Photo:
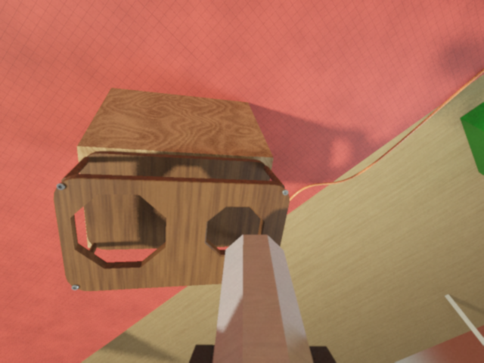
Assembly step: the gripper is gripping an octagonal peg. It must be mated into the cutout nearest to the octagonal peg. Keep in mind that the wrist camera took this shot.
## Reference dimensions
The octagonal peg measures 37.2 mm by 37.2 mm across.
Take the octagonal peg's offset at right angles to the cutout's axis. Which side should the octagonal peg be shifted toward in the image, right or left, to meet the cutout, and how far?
Left, 6.5 mm

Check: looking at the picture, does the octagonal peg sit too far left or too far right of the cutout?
Too far right

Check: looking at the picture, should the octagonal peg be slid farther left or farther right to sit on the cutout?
Farther left

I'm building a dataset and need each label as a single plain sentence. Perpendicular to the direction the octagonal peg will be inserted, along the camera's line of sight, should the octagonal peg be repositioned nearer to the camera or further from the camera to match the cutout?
It should be repositioned nearer to the camera.

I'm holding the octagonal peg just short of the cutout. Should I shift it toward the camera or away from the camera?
I should shift it toward the camera.

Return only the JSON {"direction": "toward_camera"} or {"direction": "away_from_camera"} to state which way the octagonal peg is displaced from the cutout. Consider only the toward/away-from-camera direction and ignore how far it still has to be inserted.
{"direction": "away_from_camera"}

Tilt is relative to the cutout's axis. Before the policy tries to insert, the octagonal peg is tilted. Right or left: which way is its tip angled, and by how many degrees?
Right, 9.7 degrees

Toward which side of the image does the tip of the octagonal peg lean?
Right

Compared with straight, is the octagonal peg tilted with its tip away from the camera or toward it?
It's tilted with its tip away from the camera.

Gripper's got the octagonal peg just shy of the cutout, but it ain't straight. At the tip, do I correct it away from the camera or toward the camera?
Toward

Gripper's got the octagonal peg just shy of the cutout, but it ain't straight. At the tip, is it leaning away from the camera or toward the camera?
Away
